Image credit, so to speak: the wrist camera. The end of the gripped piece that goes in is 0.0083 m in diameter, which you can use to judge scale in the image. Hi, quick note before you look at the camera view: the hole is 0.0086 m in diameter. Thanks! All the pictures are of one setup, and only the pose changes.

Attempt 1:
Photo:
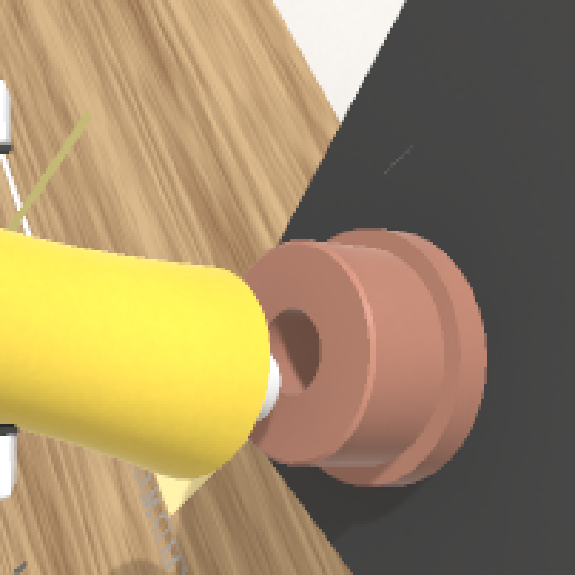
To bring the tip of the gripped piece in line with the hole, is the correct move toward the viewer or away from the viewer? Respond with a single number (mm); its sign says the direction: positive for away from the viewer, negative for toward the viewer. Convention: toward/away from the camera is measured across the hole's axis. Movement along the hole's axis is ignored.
-3.3

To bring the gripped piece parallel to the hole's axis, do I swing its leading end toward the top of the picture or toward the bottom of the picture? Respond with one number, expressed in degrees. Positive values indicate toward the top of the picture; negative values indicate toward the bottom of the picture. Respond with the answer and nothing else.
8

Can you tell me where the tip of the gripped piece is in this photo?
(251, 385)

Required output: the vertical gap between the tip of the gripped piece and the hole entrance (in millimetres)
2.3

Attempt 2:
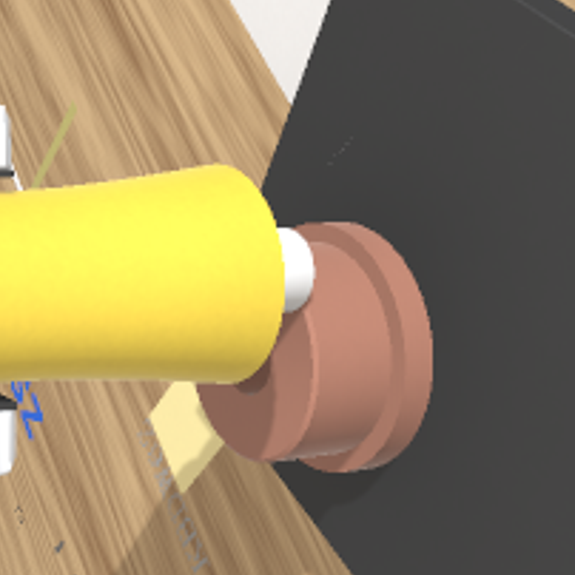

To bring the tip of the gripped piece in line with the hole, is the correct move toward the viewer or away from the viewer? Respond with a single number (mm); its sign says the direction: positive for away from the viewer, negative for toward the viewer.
8.7

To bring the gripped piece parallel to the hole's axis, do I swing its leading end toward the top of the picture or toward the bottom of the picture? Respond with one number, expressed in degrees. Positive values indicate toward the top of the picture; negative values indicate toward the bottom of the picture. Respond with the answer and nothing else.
0

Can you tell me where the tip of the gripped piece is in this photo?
(288, 269)

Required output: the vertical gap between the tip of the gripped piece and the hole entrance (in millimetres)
0.2

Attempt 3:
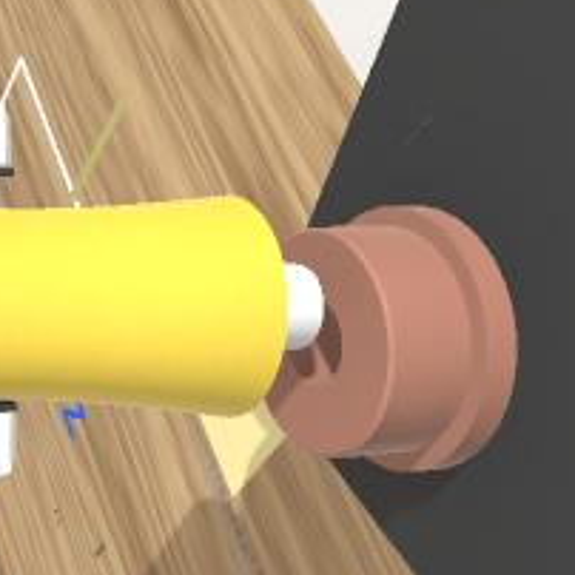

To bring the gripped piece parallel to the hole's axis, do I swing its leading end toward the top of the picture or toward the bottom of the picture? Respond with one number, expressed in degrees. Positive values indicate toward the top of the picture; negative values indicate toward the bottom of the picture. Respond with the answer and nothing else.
2

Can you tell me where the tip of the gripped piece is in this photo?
(299, 306)

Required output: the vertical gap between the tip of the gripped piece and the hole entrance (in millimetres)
1.7

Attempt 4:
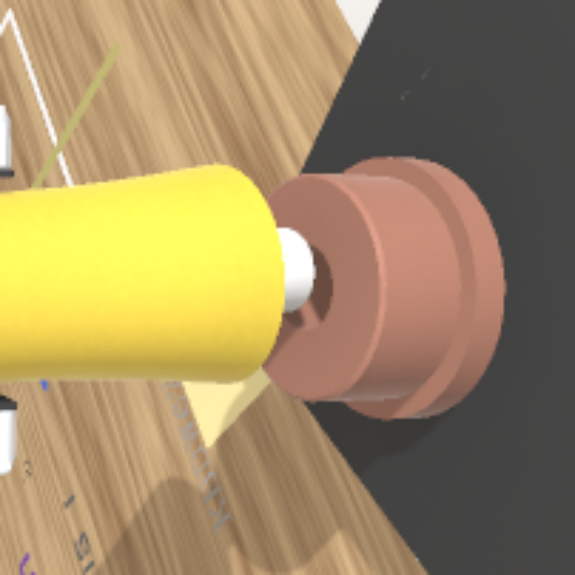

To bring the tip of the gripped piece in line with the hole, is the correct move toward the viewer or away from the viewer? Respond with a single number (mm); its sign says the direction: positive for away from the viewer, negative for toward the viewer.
-0.4

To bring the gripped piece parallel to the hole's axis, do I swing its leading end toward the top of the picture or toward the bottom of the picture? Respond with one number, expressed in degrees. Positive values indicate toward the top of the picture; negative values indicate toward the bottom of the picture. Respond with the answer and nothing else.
-3

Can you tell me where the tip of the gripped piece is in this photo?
(288, 269)

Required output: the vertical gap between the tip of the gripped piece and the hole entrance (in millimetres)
1.6

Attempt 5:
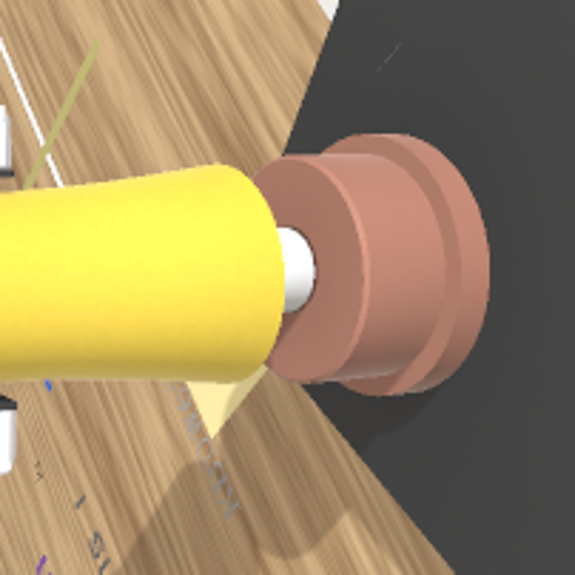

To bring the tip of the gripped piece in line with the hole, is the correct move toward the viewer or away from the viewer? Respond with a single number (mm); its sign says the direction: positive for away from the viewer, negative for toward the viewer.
0.0

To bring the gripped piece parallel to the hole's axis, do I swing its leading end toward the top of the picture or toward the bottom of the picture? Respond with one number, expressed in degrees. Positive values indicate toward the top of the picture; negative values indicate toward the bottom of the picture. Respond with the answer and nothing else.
0

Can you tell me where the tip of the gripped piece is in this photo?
(288, 269)

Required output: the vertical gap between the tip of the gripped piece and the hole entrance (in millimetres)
0.2

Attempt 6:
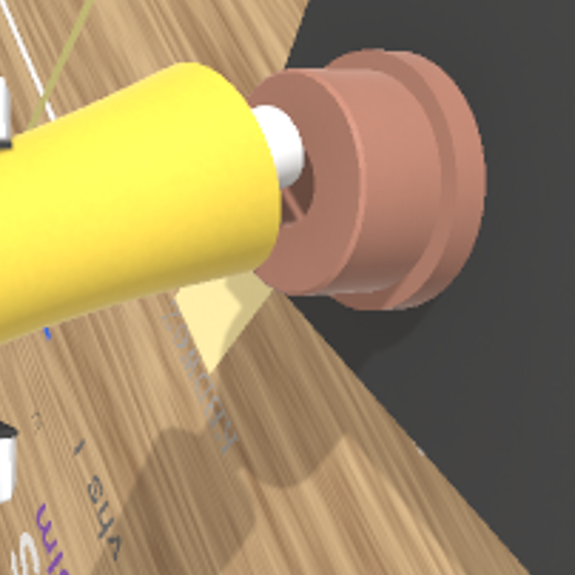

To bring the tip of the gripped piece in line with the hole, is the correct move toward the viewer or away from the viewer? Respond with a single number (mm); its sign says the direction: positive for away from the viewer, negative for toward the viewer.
0.7

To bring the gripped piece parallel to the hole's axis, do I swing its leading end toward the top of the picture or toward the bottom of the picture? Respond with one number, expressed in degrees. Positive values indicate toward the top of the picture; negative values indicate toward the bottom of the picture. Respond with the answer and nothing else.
-15

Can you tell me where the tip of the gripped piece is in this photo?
(276, 145)

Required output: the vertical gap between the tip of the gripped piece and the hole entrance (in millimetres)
1.7

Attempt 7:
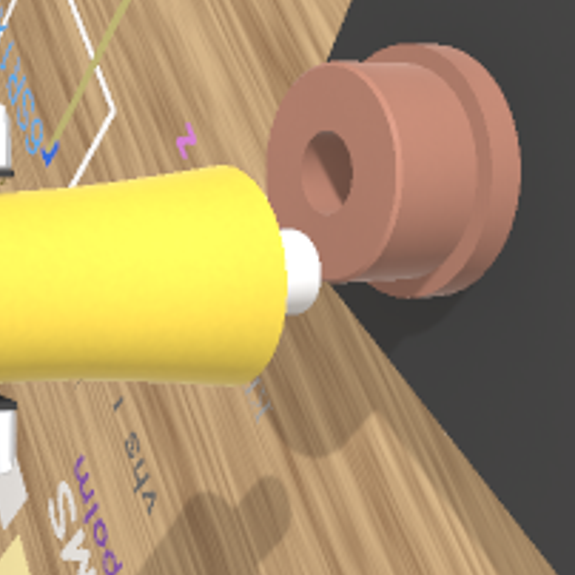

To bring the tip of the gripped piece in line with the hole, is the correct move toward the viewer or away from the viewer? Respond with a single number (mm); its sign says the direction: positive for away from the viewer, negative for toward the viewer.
3.3

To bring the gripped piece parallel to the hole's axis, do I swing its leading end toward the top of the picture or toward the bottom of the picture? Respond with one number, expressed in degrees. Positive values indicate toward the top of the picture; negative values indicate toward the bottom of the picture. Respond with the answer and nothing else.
0

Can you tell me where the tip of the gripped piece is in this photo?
(296, 271)

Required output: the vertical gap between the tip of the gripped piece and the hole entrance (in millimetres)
6.4

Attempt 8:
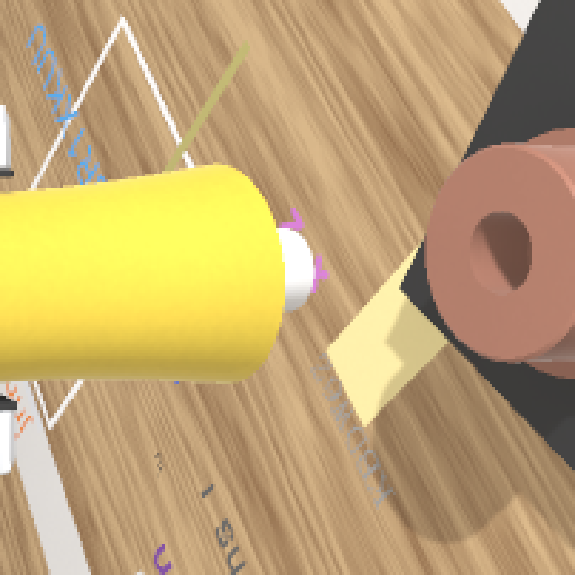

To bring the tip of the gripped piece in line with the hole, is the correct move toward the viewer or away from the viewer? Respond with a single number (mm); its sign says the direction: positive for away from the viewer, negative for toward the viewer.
-4.4

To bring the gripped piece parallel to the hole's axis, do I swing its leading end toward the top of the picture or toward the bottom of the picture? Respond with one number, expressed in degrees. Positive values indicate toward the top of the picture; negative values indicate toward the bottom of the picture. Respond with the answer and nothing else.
-3

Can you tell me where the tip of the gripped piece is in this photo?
(288, 269)

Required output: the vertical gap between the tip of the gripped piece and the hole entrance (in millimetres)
23.5
